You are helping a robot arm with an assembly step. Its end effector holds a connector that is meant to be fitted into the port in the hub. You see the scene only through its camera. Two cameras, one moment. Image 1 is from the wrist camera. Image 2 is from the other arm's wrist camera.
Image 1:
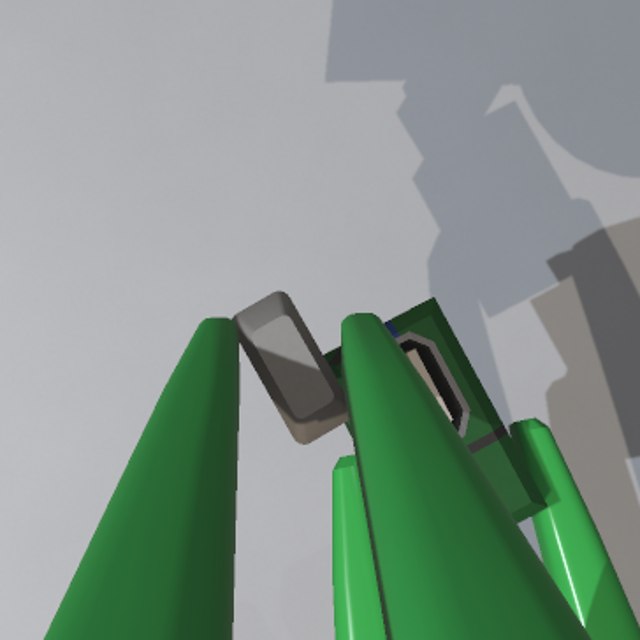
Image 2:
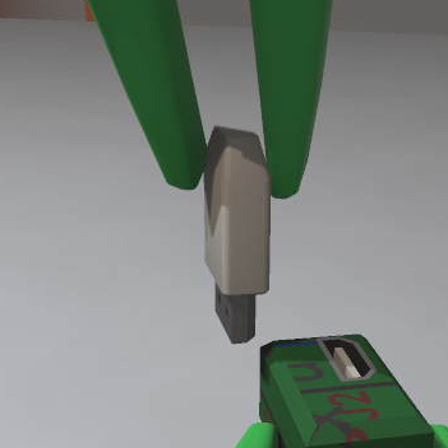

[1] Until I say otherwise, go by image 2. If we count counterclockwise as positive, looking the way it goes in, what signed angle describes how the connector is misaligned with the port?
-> 2°

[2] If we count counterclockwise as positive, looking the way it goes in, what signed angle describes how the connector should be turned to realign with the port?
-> -2°
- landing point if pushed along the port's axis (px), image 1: (287, 368)
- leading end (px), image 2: (236, 326)
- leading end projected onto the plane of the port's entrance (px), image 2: (236, 336)
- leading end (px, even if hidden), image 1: (288, 368)
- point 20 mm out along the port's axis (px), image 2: (354, 244)

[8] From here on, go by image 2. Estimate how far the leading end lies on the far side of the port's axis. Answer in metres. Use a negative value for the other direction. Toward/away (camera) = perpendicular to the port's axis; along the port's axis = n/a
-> 0.0072

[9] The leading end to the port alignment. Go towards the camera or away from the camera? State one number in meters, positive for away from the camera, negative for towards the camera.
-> -0.0072
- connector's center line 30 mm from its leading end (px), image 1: (291, 366)

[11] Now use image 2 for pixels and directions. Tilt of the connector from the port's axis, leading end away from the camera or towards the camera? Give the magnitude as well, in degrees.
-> 0 degrees
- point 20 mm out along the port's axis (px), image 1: (452, 388)
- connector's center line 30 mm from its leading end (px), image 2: (235, 155)
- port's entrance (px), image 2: (347, 357)

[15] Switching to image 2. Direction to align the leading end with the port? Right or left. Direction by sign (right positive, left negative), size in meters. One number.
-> 0.0190

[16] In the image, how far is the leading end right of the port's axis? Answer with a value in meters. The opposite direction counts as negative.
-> -0.0190
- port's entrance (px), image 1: (430, 386)
